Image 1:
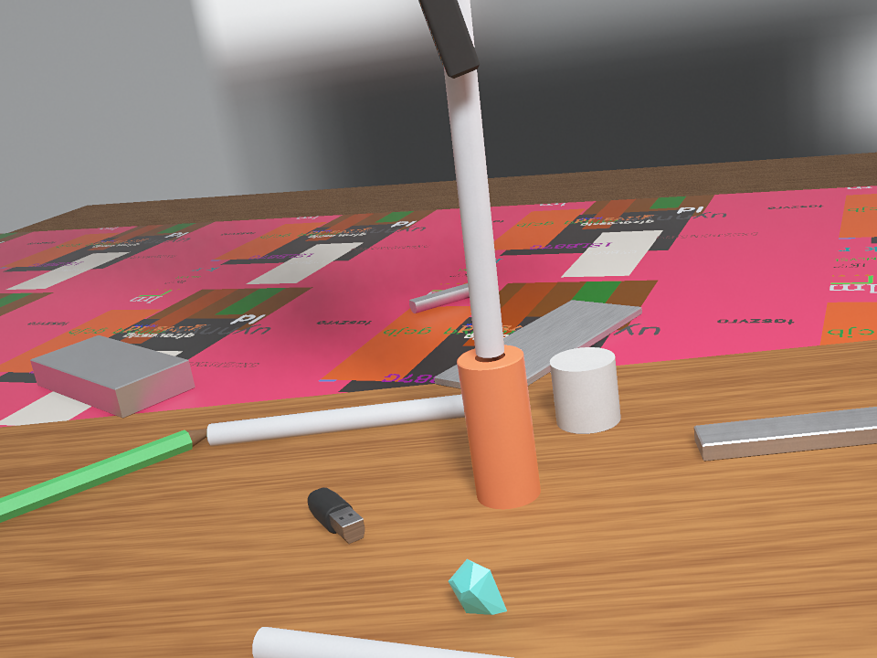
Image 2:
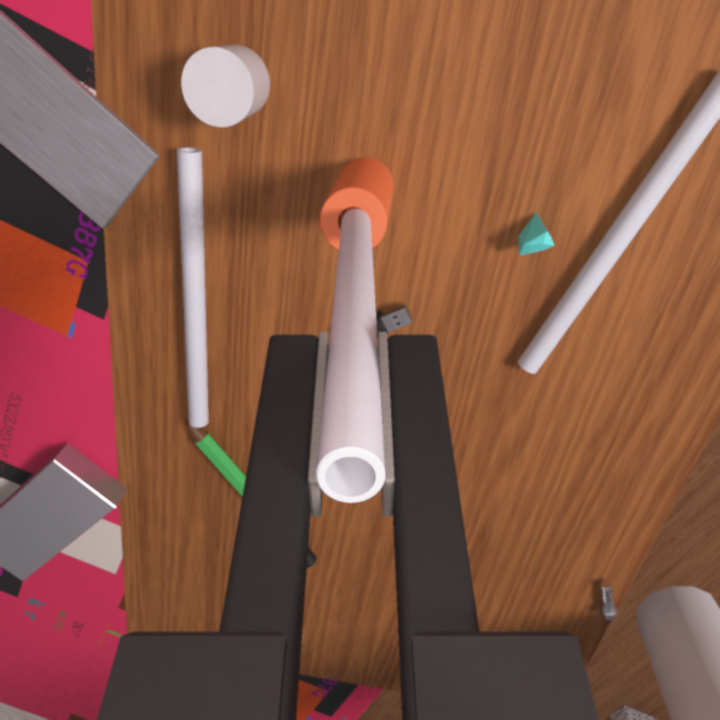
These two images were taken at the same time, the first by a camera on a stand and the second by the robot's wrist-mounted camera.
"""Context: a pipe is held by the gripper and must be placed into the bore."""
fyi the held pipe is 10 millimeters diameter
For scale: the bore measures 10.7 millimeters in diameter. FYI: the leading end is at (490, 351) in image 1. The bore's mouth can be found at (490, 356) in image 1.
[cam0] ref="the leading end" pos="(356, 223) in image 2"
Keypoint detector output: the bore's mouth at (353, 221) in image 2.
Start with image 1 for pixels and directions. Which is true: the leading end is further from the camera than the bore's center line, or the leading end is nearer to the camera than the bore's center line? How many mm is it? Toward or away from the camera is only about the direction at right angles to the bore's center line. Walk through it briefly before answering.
Image 1: leading end at (490, 351), bore at (490, 356)
Image 2: leading end at (356, 223), bore at (353, 221)
Let g be the gap along the axis, d the offset away from image 1's camera, and s the offset to the right in image 1
s ≈ 0.2 mm
In image 1 it looks 1.7 mm out along the axis: 0.94 g + 0.35 d = 1.7
In image 2 it looks 1.1 mm across the axis (right is positive): -0.96 d - 0.27 s = 1.1
Solving: g = 2.3 mm, d = -1.2 mm
Answer: nearer, 1.2 mm

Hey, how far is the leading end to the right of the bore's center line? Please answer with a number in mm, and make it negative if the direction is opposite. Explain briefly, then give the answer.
Leading end at (490, 351), bore at (490, 356)
Gap along the axis ≈ 2.3 mm
Pushed straight in, it lands at (490, 357)
Its miss has a component of 0.7 px to the right
Scale that way ≈ 2.89 px/mm
Offset = 0.7 / 2.89 = 0.2 mm
Answer: 0.2

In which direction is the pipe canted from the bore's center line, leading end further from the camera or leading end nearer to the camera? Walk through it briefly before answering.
If it were straight, the pipe would be seen about 70° from end-on
It's seen about 65° from end-on
Its back end leans 70 - 65 = 5° nearer to the camera, so its leading end points further from the camera
Answer: further
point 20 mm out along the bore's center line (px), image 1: (482, 301)
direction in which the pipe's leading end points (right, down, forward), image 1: [0.12, 0.91, 0.40]
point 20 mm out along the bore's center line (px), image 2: (346, 239)
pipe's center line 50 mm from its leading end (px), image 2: (355, 272)
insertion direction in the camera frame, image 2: [0.09, -0.48, 0.87]
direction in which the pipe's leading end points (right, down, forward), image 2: [0.00, -0.46, 0.89]
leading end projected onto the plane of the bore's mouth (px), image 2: (356, 221)

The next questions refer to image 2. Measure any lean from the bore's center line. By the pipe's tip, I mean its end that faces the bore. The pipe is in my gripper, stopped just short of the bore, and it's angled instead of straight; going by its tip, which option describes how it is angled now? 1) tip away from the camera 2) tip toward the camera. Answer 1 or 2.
1

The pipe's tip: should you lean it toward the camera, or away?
toward
